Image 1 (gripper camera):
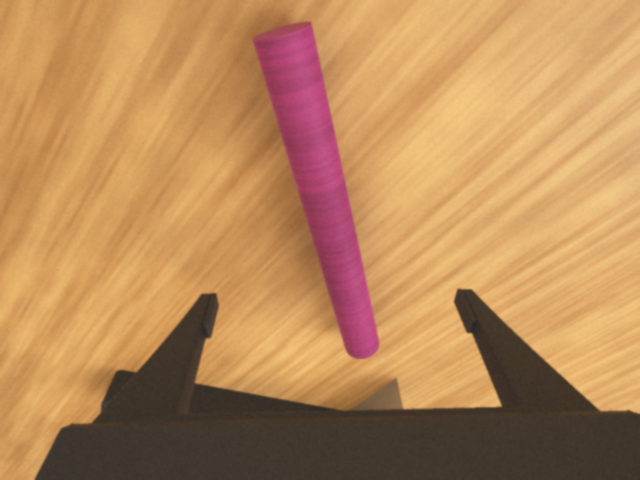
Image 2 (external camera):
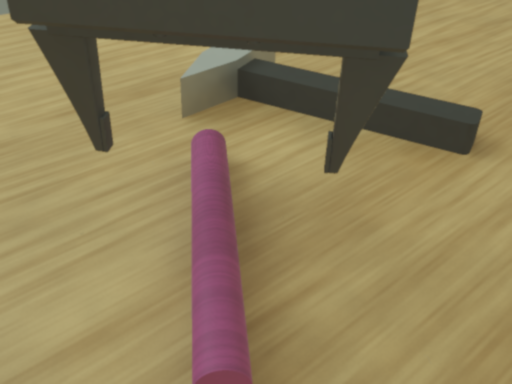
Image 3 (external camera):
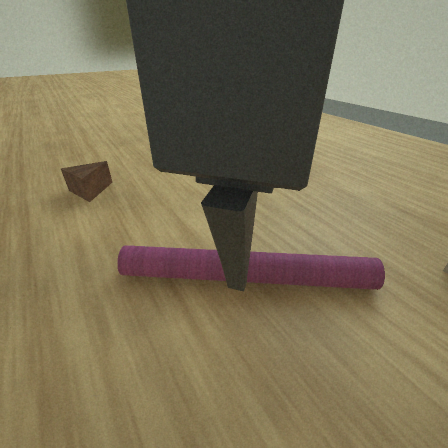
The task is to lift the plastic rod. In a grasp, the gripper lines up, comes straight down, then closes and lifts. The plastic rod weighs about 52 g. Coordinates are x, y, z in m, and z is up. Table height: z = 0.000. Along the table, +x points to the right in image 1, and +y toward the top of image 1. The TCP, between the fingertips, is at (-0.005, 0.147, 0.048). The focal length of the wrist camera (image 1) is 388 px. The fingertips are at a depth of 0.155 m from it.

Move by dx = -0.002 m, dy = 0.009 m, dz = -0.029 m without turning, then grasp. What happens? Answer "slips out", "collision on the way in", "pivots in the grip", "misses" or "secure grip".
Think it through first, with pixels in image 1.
Open fingertips: (221, 237) and (433, 234)
Their height above the table: 0.019 m
Way in: clear.
The fingers overlap it by 0.002 m from their tips.
They meet a corner or a slope.
That's too steep for friction to hold.
Answer: slips out

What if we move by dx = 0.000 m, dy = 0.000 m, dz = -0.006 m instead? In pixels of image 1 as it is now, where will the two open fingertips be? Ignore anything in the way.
(221, 288) and (451, 284)

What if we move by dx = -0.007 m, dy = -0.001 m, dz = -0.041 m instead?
(218, 239) and (413, 236)

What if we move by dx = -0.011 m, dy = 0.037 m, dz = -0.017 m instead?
(181, 195) and (433, 192)

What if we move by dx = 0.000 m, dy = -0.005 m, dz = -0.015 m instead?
(226, 281) and (442, 278)

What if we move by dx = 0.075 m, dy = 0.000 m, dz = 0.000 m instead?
(406, 295) and (638, 291)

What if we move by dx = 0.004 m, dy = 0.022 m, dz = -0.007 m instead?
(222, 245) and (471, 241)
